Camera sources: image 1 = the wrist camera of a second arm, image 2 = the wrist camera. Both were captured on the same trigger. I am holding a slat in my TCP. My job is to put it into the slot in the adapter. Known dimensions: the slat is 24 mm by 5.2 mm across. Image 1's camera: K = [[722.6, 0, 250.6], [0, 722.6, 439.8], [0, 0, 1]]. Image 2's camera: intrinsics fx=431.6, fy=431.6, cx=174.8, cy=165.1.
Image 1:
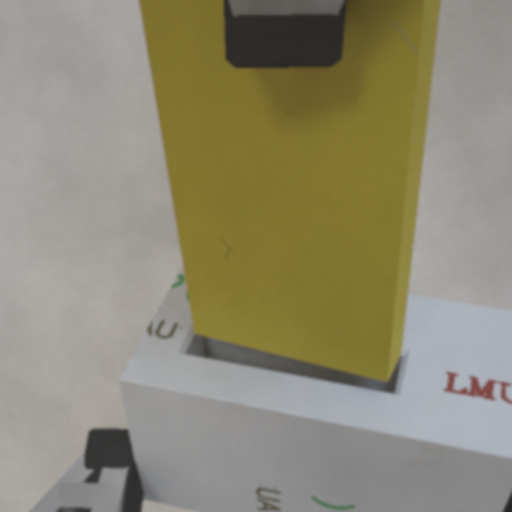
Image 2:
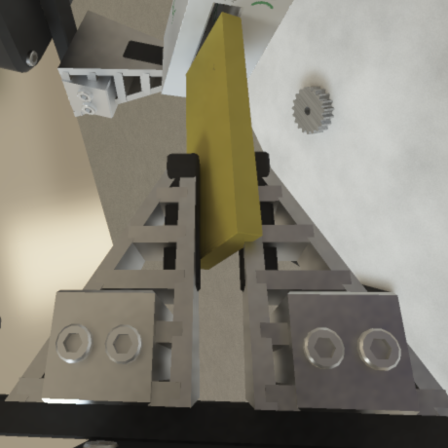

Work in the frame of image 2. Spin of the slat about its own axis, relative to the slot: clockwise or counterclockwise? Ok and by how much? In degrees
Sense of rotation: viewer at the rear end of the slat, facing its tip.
clockwise, 9°
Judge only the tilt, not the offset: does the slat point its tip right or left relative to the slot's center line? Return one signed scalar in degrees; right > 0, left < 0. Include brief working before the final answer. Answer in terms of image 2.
Tip at (211, 47)
50 mm back along its center line: (219, 221)
If it were straight, that would be at (214, 227)
The difference has a component of 5.8 px right
At about 4.67 px/mm, that's 5.8 / 4.67 = 1.2 mm
Its rear end leans asin(1.2 / 50) = 1° that way, so its tip points left
Answer: -1
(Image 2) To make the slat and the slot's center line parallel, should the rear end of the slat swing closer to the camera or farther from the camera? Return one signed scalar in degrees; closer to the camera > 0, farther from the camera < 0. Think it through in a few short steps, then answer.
If it were straight, the slat would be seen about 49° from end-on
It's seen about 46° from end-on
Its rear end leans 49 - 46 = 3° closer to the camera, so its tip points farther from the camera
Answer: -3
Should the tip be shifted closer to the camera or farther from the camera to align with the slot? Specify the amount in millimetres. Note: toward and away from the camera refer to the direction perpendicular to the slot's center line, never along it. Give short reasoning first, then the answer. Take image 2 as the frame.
Image 2: tip at (211, 47), slot at (213, 41)
Image 1: tip at (295, 343), slot at (293, 351)
Let g be the gap along the axis, d the offset away from image 2's camera, and s the offset to the right in image 2
s ≈ -0.8 mm
In image 2 it looks 1.5 mm out along the axis: 0.75 g + 0.66 d = 1.5
In image 1 it looks 0.1 mm across the axis (right is positive): 1.0 d - 0.08 s = 0.1
Solving: g = 2.0 mm, d = 0.0 mm
Answer: 0.0 mm
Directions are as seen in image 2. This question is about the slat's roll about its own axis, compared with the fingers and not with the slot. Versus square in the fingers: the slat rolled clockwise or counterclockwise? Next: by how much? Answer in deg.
clockwise, 26°
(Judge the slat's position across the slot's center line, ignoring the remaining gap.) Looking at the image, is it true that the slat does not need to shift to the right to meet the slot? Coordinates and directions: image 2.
No
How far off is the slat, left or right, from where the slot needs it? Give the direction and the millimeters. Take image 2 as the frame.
0.8 mm left
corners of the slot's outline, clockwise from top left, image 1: (201, 315), (403, 352), (395, 390), (183, 350)
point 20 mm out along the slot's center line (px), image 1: (301, 201)
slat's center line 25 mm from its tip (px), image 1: (288, 134)
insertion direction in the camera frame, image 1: [0.01, 0.65, 0.76]
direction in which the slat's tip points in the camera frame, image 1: [0.07, 0.67, 0.74]
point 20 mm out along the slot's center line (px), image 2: (215, 104)
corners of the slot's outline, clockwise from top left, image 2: (215, 4), (241, 8), (213, 72), (191, 69)
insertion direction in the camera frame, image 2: [0.02, -0.90, 0.43]
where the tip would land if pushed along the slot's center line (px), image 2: (211, 42)
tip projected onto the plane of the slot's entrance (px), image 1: (294, 355)
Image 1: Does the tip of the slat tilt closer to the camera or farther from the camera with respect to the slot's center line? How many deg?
closer, 1°
